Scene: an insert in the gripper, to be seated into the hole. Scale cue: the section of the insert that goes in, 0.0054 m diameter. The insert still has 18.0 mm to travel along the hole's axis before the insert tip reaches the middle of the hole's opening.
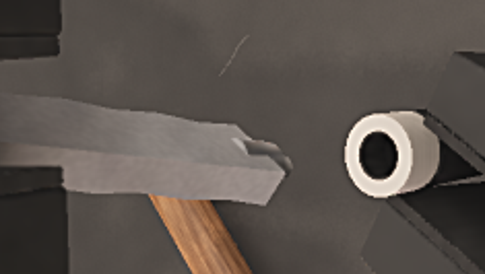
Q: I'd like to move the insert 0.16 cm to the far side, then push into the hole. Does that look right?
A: No. Tilt the insert's back end 12° toward the bottom of the picture, pivoting on its tip. Then make that move, and slide it straight in.

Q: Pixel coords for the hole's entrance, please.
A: (378, 155)

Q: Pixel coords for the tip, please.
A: (282, 168)

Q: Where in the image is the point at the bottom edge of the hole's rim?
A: (381, 178)

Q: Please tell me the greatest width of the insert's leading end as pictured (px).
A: 24

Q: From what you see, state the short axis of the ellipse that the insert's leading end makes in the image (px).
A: 18

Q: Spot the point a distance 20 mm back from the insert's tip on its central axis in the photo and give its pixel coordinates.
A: (129, 150)

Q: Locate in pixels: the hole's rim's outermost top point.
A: (375, 133)

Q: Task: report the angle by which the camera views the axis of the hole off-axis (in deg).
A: 41

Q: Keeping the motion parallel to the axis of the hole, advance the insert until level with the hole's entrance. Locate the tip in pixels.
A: (387, 150)
